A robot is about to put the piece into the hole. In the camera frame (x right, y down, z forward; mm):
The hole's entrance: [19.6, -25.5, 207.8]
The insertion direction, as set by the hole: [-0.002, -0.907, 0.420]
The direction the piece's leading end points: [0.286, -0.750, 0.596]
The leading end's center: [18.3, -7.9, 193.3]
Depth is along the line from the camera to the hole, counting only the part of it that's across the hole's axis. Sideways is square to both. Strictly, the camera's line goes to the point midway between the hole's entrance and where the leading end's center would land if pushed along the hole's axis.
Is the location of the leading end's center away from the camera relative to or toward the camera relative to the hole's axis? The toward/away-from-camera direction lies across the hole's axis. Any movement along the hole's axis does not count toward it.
toward
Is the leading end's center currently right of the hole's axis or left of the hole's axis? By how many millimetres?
1 mm left
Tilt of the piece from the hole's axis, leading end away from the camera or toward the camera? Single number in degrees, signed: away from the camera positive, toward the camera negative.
15
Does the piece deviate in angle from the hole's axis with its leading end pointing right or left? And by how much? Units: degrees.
15° right
